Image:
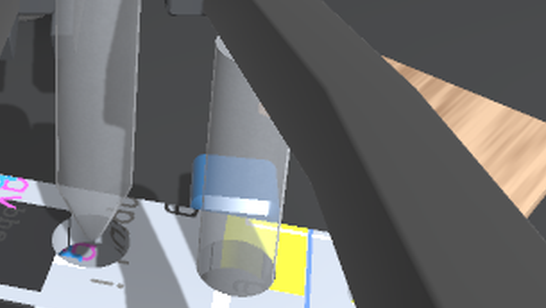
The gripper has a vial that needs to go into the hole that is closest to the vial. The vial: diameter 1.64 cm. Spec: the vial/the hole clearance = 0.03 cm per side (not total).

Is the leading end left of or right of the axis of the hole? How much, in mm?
0 mm
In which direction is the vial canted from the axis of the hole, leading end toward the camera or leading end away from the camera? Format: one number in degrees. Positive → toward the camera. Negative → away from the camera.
-4
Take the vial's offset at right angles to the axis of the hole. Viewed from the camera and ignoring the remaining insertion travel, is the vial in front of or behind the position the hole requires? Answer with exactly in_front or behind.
behind
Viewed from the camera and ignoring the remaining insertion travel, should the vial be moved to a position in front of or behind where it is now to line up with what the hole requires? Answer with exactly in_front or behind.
in_front
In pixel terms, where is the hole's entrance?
(91, 240)
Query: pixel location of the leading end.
(92, 232)
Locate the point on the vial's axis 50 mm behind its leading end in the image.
(97, 40)
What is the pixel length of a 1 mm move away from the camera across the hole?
3.2
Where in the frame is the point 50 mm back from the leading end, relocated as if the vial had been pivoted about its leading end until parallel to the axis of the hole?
(100, 30)
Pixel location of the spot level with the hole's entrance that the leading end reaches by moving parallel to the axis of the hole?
(92, 233)
